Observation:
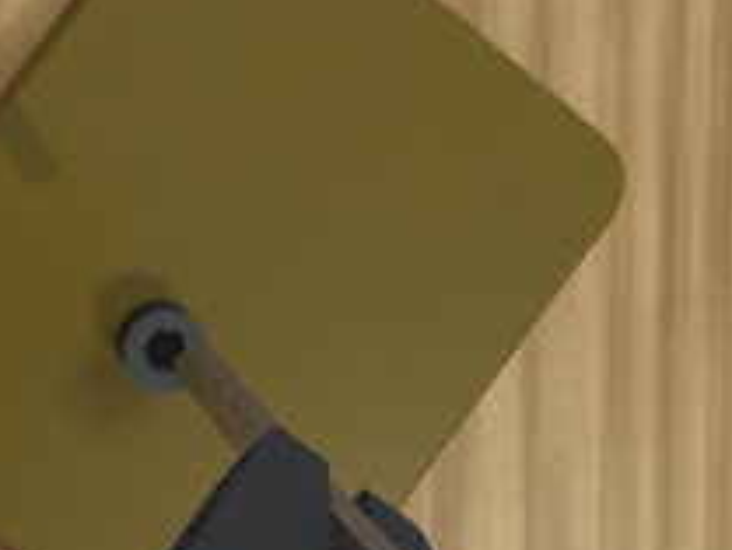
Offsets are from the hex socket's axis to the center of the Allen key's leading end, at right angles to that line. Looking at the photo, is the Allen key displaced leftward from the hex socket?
Yes
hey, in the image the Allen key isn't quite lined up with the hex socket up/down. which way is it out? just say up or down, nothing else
up
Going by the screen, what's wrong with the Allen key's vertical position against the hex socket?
It's high
